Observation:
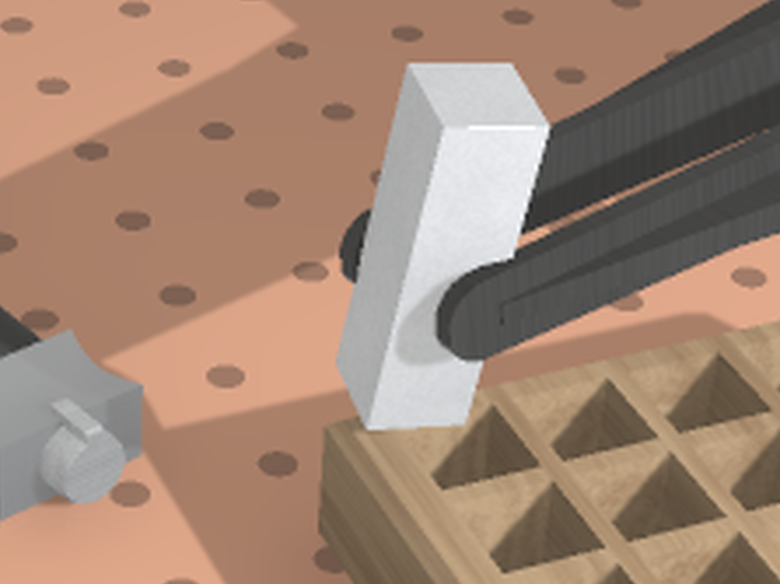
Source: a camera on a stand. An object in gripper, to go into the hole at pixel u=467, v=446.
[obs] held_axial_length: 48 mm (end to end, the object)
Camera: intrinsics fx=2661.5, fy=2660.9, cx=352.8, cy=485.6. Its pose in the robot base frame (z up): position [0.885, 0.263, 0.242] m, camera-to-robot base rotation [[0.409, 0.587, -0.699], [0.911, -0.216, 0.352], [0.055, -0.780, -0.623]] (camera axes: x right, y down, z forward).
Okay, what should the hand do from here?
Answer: Swing the object's back end 8.0° left, pivoting on its leading end. Turn it 6.3° counterclockwise, as seen from its back end. Move the object 9.8 mm right and 1.2 mm to the far side. Then slide it straight in.

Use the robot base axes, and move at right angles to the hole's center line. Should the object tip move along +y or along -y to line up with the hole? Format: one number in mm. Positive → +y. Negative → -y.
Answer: 9.2

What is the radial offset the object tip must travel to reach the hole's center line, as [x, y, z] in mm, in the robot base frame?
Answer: [3.7, 9.2, 0.0]

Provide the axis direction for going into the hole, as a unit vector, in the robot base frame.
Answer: [0.00, 0.00, -1.00]

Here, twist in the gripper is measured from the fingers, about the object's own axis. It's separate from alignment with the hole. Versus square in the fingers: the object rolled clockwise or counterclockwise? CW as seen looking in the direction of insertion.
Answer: Clockwise

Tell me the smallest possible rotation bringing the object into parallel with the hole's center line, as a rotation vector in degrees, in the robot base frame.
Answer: [6, -5, 0]

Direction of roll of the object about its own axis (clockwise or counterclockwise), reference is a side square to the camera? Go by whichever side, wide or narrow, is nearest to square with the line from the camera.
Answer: Counterclockwise

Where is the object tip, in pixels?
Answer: (399, 394)

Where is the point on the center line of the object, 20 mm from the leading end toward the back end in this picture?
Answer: (430, 275)

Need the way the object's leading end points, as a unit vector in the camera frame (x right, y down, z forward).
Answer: [-0.19, 0.75, 0.64]

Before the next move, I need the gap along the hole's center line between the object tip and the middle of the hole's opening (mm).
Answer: 8.6

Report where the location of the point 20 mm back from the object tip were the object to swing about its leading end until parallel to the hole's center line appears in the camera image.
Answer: (409, 270)

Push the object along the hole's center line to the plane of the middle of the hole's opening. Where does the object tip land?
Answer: (395, 444)
